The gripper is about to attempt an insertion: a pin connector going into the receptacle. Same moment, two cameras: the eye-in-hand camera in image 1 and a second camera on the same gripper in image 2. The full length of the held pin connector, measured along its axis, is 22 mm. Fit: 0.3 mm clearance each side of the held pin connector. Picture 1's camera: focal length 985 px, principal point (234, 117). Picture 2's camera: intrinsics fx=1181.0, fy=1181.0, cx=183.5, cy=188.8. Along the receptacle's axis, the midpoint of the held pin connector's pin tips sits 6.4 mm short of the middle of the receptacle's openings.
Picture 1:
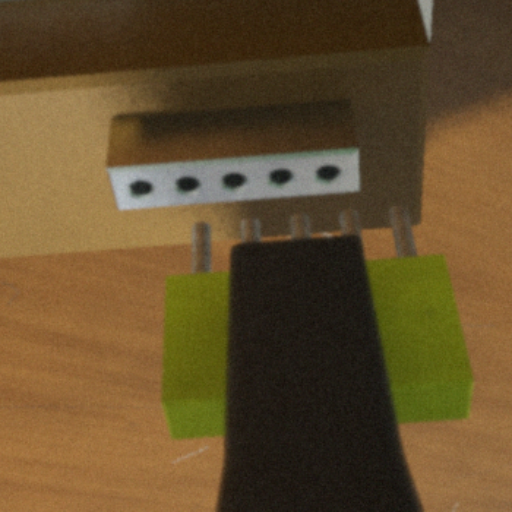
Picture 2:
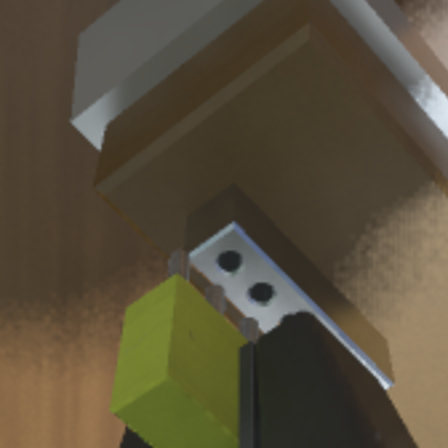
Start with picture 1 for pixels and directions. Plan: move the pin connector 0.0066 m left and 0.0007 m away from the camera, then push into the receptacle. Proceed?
Yes. It's already straight, so go ahead.
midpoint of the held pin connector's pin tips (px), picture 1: (299, 220)
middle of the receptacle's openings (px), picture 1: (234, 182)
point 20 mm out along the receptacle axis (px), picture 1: (238, 339)
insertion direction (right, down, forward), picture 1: [-0.02, -0.68, 0.73]
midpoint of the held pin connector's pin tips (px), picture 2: (248, 325)
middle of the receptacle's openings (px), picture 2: (292, 325)
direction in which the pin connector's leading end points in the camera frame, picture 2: [0.06, -0.51, 0.86]
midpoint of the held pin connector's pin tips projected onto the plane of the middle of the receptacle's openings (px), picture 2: (248, 287)
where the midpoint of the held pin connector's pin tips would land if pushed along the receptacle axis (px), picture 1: (295, 174)

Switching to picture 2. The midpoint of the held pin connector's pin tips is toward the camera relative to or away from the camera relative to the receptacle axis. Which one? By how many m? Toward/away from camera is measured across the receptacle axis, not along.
0.0050 m toward

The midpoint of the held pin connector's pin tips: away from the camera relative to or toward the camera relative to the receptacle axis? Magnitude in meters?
0.0050 m toward
